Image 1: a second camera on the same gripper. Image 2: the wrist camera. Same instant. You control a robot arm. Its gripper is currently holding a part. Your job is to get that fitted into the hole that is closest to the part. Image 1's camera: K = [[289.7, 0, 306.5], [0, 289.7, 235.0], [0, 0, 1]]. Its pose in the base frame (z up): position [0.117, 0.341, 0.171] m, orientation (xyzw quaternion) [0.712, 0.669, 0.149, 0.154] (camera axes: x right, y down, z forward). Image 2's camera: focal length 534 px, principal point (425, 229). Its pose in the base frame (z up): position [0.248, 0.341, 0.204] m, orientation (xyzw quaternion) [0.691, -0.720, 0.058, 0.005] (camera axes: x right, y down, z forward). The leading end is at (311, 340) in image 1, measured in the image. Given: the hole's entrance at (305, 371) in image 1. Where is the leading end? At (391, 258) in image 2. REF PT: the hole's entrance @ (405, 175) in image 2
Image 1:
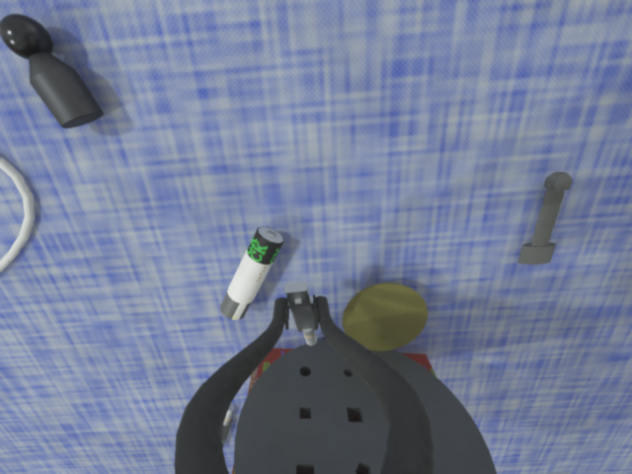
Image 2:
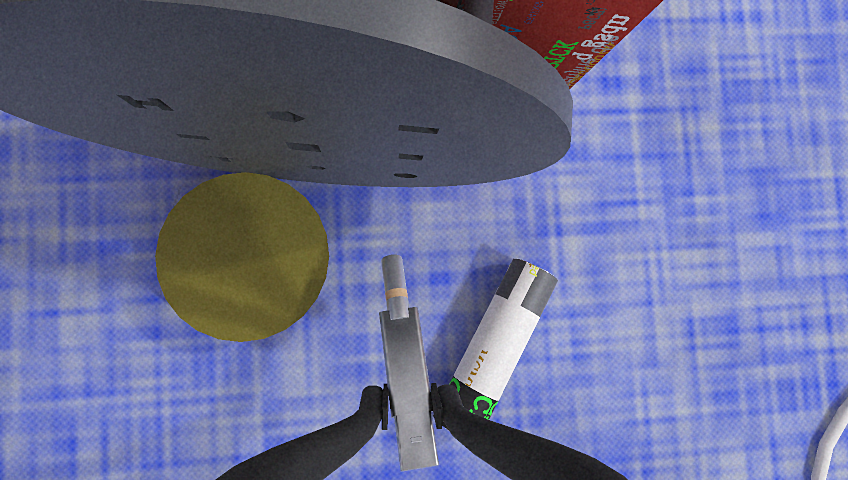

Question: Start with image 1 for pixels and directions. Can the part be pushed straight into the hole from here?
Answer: Not yet. Swing the part's tail end 9° right and 24° farther from the camera, pivoting on its leading end. Move the part 2.3 mm left. Then slide it straight in.
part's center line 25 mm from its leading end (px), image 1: (306, 322)
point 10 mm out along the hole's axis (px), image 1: (306, 360)
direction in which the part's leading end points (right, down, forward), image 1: [0.13, 0.67, 0.73]
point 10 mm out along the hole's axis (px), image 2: (402, 206)
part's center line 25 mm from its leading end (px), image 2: (401, 335)
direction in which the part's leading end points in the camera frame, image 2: [-0.15, -0.88, 0.44]
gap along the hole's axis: 26.8 mm
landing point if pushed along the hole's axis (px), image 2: (398, 175)
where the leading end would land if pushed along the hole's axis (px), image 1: (308, 371)
